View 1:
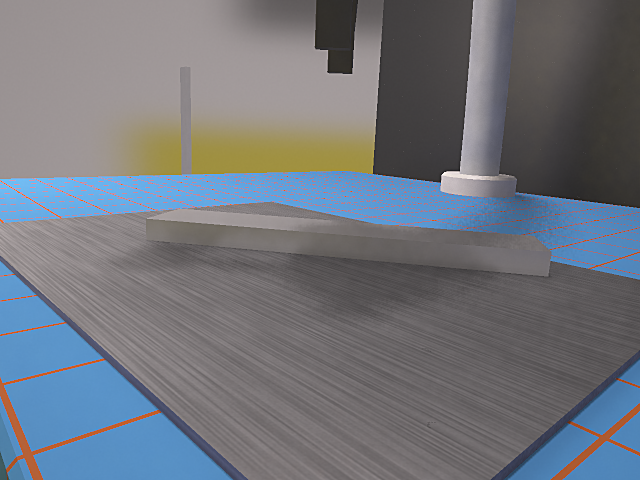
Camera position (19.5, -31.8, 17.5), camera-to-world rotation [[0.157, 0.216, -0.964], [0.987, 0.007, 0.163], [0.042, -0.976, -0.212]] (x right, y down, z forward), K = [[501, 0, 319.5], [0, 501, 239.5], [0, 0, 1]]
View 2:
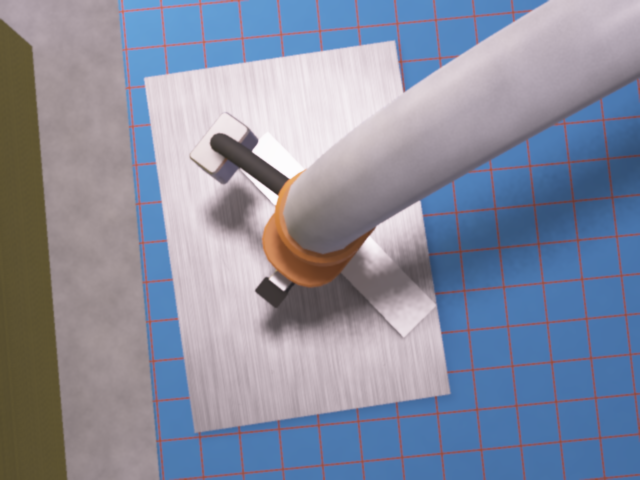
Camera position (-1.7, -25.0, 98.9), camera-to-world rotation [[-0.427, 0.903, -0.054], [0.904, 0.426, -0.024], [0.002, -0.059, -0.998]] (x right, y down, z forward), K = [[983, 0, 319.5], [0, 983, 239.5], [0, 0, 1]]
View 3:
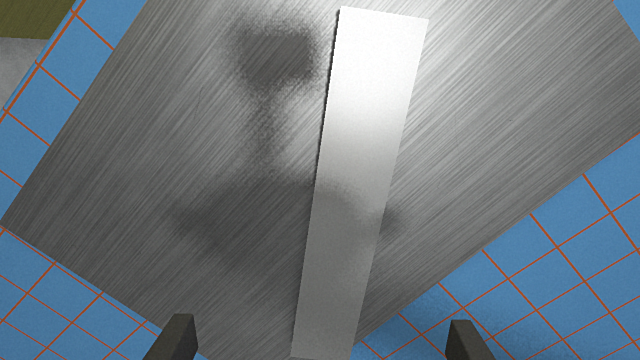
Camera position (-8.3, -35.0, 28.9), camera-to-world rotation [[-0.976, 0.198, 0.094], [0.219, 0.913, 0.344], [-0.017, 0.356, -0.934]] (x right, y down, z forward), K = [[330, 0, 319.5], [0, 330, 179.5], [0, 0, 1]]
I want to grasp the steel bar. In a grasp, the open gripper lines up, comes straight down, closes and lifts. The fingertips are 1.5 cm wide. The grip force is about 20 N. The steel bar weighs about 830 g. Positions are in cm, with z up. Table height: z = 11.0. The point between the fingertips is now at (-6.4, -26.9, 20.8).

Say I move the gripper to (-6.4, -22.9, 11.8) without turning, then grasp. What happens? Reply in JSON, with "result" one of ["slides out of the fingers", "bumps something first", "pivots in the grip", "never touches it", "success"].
{"result": "pivots in the grip"}

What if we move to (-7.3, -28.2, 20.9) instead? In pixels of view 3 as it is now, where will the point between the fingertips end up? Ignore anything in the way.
(342, 300)
